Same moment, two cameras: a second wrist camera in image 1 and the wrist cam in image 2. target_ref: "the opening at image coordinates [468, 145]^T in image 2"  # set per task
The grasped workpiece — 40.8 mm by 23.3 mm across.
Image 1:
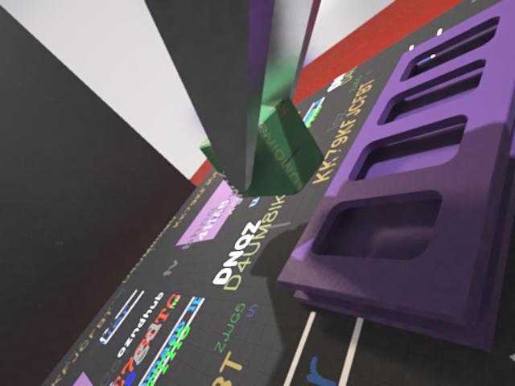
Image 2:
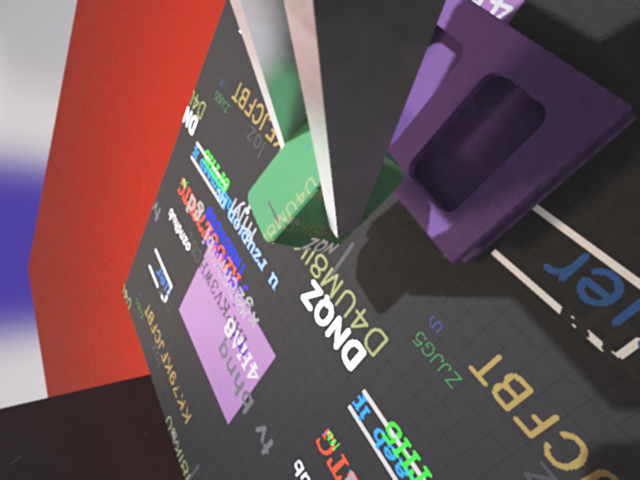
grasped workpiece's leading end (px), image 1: (277, 178)
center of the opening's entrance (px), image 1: (368, 224)
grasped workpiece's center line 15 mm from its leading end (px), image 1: (258, 150)
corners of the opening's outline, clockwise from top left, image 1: (334, 202), (446, 187), (423, 261), (306, 254)
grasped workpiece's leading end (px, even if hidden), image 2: (350, 197)
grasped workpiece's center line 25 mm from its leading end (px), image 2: (300, 177)
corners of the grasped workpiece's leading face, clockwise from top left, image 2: (373, 136), (406, 177), (328, 256), (305, 213)
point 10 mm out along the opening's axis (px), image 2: (455, 138)
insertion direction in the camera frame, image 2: [0.70, 0.02, 0.71]
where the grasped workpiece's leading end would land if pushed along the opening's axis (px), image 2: (384, 202)
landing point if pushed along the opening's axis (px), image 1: (307, 210)

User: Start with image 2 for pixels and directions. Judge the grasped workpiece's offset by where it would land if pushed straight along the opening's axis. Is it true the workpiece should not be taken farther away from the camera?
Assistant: Yes

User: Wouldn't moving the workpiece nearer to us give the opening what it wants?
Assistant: Yes

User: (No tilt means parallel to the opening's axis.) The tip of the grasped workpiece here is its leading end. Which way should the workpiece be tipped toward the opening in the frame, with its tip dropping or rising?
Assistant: rising

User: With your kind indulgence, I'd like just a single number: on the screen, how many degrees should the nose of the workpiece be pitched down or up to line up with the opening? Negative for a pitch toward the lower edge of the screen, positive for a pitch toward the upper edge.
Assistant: +8°

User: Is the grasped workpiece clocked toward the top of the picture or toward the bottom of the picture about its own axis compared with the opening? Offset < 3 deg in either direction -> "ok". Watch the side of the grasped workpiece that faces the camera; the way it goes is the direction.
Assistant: ok
